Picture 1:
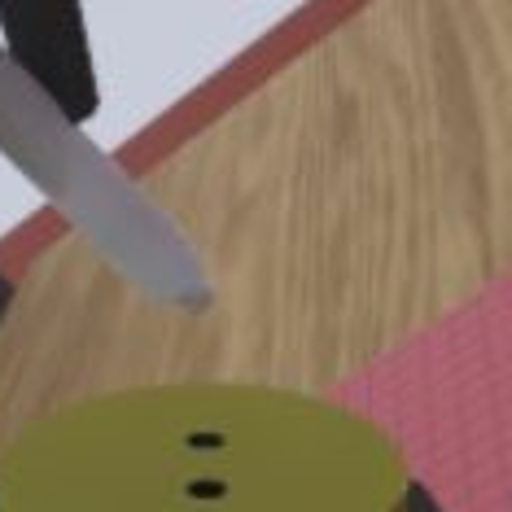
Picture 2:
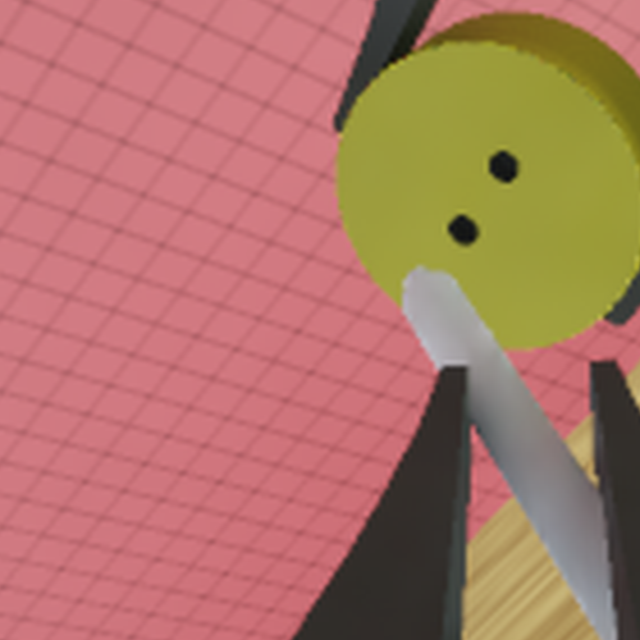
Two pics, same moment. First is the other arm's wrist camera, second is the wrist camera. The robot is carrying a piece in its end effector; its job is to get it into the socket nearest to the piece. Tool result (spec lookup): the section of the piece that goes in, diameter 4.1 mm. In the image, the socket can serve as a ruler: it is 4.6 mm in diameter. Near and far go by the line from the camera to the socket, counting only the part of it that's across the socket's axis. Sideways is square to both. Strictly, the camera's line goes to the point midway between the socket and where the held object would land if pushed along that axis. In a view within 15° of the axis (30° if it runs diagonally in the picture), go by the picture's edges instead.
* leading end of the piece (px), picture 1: (202, 303)
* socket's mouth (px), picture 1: (206, 440)
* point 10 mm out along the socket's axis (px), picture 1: (205, 360)
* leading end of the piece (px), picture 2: (418, 280)
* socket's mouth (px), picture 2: (463, 230)
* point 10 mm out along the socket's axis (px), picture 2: (437, 258)
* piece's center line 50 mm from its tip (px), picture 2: (569, 514)
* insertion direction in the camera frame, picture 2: [0.29, -0.36, 0.89]
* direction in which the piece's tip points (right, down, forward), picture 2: [-0.39, -0.45, 0.80]
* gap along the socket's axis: 17 mm
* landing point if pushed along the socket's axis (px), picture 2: (464, 232)
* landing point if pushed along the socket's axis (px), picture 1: (203, 440)
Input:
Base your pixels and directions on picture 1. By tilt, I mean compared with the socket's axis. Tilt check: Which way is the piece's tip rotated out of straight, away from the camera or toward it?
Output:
The tip is rotated 17° away from the camera.
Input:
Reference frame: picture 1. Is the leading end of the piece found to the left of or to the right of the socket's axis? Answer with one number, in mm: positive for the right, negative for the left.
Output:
0
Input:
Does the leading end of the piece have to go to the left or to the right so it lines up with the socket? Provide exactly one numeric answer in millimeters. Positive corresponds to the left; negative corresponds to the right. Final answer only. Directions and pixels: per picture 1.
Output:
0
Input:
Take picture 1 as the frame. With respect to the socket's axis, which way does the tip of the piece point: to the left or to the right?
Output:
right
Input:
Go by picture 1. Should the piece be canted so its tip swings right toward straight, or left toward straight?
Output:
Left
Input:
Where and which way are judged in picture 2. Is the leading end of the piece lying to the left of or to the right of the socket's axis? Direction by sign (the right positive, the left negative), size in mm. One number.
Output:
0
